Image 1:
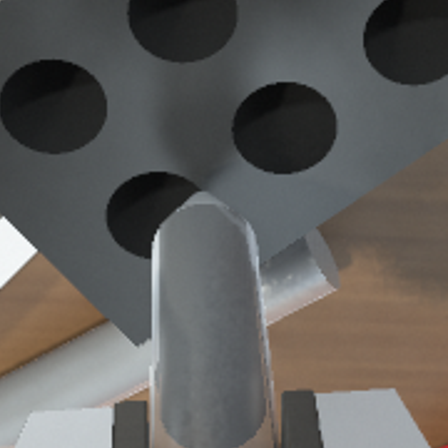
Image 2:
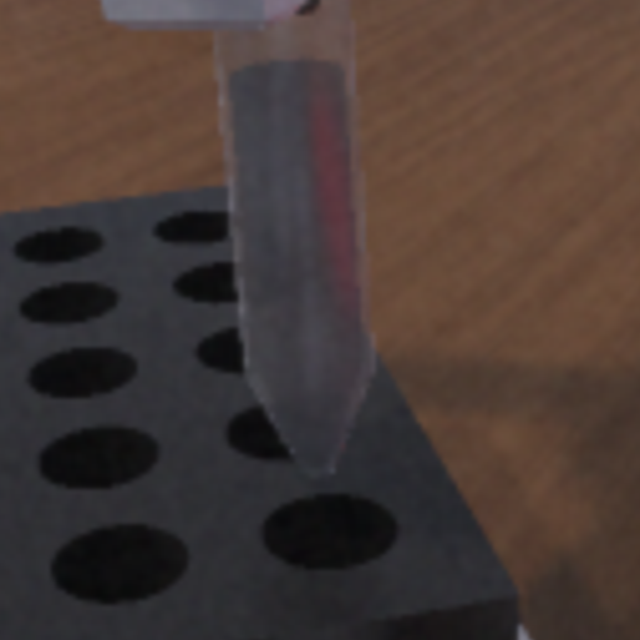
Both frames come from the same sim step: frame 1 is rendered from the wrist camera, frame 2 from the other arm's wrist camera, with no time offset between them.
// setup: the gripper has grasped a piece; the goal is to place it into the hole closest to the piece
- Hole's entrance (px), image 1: [158, 216]
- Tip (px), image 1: [202, 202]
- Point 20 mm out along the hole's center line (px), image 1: [149, 345]
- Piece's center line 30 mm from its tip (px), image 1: [212, 395]
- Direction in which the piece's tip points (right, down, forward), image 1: [-0.11, -0.32, 0.94]
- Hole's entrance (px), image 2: [329, 530]
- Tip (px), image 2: [318, 470]
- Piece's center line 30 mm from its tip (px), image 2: [287, 95]
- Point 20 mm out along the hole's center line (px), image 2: [319, 290]
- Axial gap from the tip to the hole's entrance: 2 mm
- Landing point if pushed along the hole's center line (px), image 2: [319, 493]
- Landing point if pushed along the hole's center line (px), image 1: [202, 190]

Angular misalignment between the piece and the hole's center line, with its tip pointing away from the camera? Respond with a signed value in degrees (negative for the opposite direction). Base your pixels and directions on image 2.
-3

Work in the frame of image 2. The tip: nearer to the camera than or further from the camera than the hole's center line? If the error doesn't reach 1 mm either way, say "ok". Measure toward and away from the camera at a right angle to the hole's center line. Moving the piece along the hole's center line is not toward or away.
Further

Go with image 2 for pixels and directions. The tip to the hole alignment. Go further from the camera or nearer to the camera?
Nearer

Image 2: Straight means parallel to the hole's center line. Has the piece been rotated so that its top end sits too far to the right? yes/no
no

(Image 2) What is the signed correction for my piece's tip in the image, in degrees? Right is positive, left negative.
-2°

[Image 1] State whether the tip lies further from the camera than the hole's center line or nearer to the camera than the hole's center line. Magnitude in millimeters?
Nearer, 3 mm

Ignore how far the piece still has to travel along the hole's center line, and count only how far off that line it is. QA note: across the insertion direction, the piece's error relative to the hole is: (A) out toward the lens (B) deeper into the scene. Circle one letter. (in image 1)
A
